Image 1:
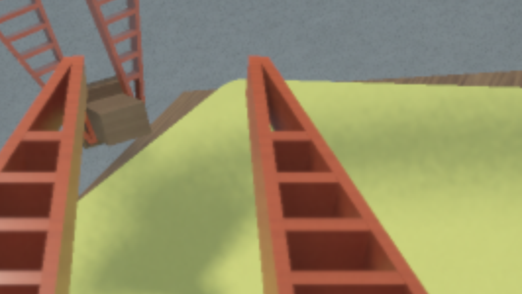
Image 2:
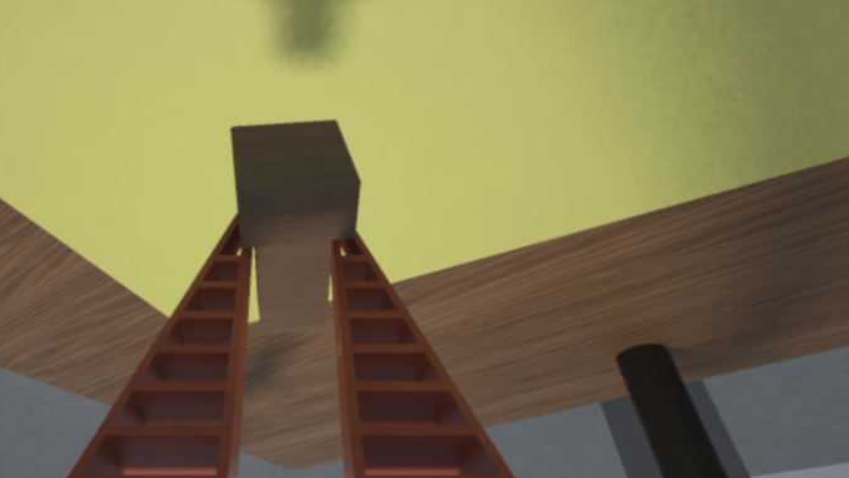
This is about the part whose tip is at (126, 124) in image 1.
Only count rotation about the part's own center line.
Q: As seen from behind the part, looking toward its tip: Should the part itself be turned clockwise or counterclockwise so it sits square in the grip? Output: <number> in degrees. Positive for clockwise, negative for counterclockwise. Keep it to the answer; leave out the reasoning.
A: 8
